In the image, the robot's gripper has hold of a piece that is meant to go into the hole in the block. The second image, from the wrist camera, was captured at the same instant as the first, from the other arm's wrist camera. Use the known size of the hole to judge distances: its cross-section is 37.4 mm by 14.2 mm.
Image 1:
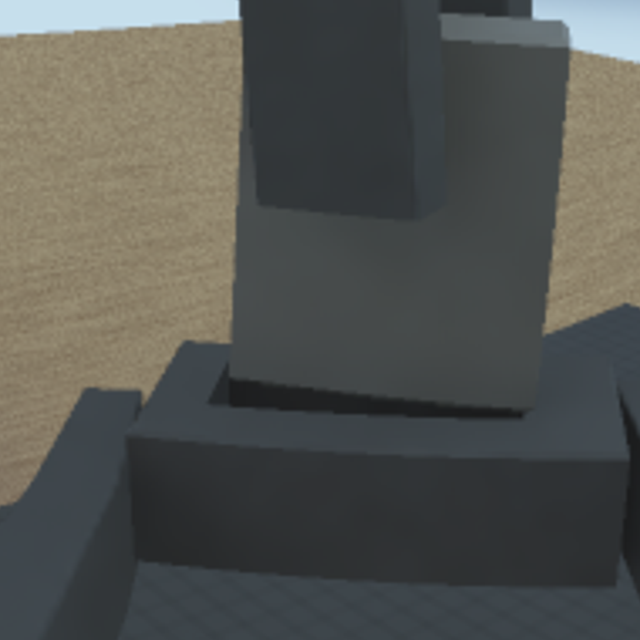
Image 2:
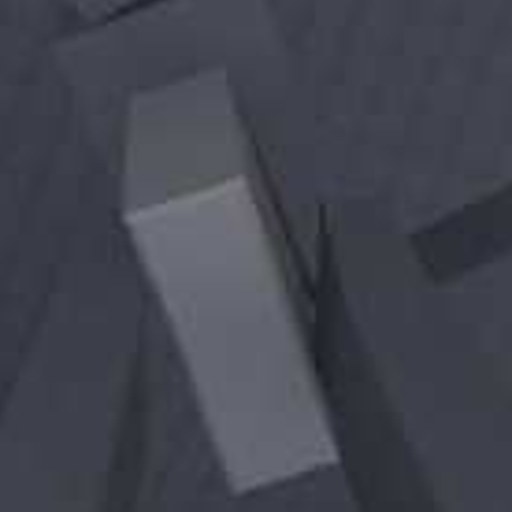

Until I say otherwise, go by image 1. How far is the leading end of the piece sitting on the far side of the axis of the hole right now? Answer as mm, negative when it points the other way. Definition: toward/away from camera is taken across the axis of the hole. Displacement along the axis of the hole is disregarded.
0
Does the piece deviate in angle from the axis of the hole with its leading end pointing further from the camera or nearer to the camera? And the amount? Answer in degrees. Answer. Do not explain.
Further, 0.4°
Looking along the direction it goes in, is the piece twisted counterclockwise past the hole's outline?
No.
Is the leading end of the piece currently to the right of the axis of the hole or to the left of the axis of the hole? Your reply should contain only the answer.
Right
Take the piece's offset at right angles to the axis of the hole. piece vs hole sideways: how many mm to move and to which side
2 mm, left
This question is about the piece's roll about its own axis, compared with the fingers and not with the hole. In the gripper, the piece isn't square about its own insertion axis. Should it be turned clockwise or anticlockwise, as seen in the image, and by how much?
clockwise, 18.7°
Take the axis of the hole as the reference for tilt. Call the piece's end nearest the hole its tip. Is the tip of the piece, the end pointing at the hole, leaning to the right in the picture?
No
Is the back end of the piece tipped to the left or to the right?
right
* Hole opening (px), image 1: [368, 389]
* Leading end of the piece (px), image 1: [386, 380]
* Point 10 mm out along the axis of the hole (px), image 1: [370, 316]
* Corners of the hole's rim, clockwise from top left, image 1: [229, 358], [521, 370], [523, 419], [206, 404]
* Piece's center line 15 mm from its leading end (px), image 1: [395, 267]
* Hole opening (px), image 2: [225, 209]
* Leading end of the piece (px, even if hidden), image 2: [219, 200]
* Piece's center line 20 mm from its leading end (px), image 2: [227, 257]
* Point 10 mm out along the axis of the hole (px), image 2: [230, 239]
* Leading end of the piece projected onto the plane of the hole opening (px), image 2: [219, 196]
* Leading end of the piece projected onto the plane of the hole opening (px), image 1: [386, 390]
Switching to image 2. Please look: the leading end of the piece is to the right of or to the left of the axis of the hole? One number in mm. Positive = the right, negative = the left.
-1
